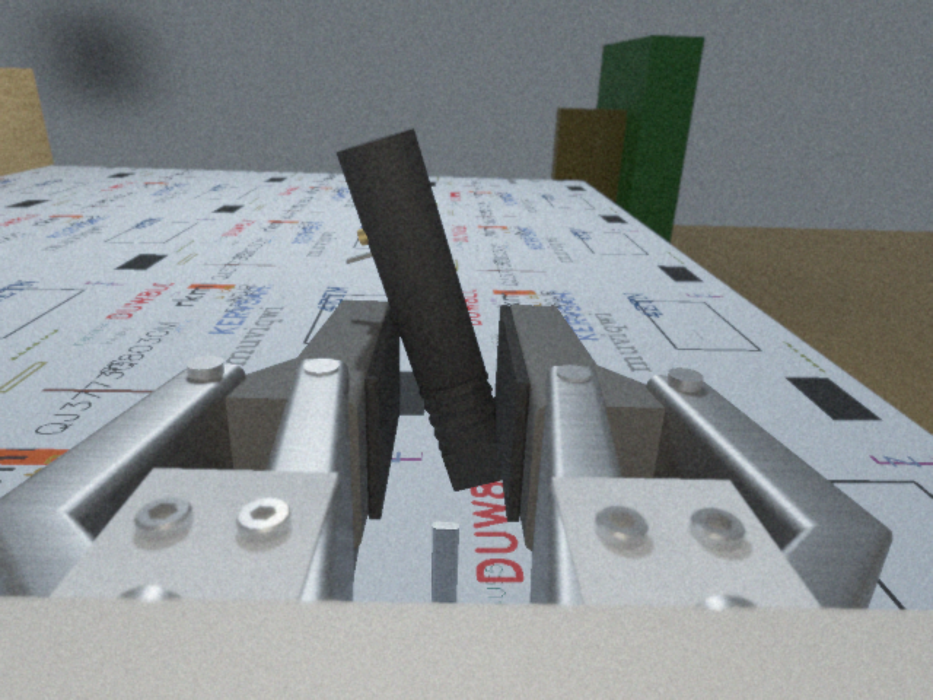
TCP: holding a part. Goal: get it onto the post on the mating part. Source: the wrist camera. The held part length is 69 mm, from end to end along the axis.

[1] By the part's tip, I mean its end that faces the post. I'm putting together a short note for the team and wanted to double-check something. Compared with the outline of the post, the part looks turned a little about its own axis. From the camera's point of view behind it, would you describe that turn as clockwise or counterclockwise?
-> Counterclockwise
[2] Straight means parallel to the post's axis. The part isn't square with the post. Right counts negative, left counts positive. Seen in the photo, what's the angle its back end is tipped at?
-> 18°
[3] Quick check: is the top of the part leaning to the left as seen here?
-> Yes.
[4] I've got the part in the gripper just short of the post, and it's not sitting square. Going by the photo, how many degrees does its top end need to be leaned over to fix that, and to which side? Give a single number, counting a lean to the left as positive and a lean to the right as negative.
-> -18°
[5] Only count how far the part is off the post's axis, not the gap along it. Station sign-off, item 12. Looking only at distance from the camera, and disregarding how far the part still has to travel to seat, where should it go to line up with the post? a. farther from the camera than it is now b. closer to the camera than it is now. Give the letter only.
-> b
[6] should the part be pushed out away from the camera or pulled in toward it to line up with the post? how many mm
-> pulled in toward the camera, 1.2 mm
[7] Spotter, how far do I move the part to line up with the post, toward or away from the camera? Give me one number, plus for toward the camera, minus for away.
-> +1.2 mm
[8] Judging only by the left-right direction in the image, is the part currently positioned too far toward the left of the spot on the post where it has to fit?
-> No
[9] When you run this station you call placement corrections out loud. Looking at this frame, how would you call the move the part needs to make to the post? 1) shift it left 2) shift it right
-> 1
